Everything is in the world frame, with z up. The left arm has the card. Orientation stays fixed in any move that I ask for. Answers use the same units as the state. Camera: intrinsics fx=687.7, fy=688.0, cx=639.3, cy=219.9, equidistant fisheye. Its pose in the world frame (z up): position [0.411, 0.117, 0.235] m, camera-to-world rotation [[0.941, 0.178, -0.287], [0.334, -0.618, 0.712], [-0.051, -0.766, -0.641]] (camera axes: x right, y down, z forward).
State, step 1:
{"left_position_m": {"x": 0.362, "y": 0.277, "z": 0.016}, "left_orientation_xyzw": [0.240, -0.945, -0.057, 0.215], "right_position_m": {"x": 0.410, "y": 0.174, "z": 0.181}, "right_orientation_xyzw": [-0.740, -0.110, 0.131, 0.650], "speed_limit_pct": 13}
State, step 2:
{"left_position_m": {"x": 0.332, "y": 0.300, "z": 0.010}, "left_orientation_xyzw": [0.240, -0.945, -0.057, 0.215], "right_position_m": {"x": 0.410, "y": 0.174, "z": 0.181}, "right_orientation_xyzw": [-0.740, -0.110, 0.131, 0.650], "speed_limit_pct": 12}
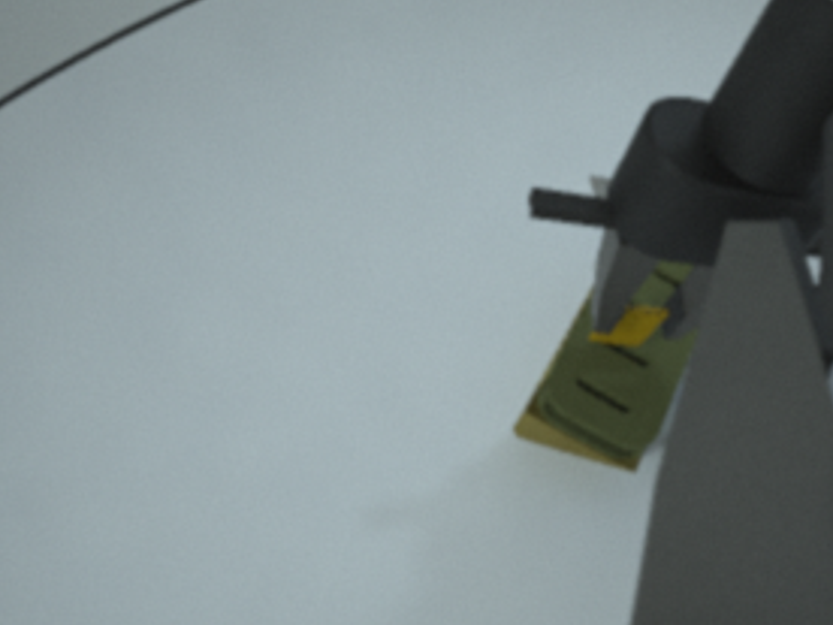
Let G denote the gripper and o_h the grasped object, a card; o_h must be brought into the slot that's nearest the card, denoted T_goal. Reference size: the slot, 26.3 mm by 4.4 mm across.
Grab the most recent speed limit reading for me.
12%
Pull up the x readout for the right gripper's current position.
0.410 m
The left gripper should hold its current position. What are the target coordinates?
{"x": 0.332, "y": 0.300, "z": 0.010}
